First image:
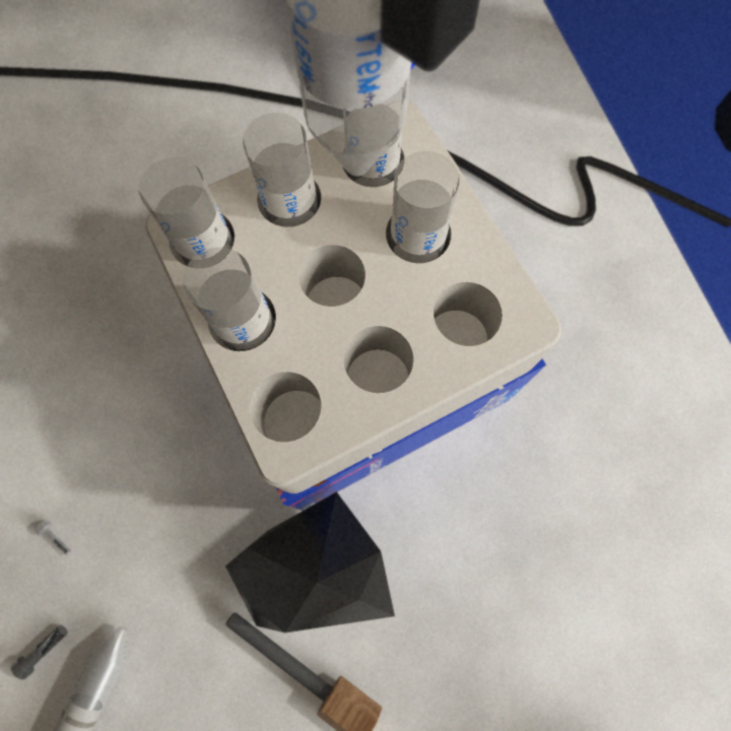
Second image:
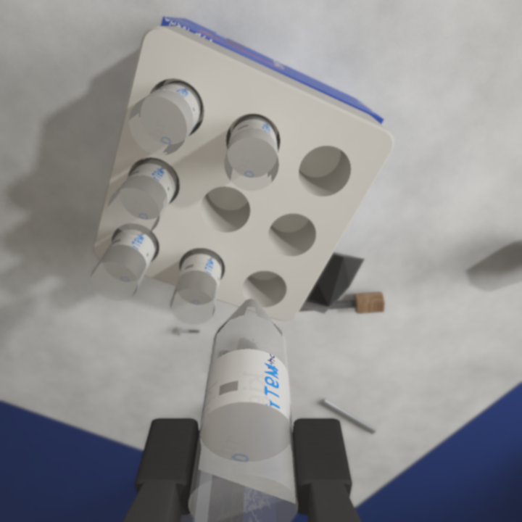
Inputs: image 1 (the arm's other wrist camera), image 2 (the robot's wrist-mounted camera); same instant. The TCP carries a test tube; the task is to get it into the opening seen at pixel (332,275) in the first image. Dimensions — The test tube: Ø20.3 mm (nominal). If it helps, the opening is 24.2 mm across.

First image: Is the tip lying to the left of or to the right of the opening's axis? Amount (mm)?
10 mm right

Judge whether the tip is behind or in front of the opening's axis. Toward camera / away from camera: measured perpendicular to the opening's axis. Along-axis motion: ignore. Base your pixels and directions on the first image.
In front

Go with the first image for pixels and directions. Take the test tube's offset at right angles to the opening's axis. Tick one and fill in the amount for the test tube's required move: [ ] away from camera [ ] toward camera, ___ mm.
Away from camera, 10 mm
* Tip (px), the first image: [357, 166]
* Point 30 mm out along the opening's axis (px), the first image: [325, 234]
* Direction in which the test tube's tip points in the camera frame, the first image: [0.01, 0.28, 0.96]
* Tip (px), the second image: [250, 305]
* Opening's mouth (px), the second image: [225, 210]
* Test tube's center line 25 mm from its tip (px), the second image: [248, 362]
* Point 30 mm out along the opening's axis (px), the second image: [220, 238]
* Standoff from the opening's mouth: 77 mm
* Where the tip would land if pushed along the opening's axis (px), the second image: [254, 209]
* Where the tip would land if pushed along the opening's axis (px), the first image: [362, 297]
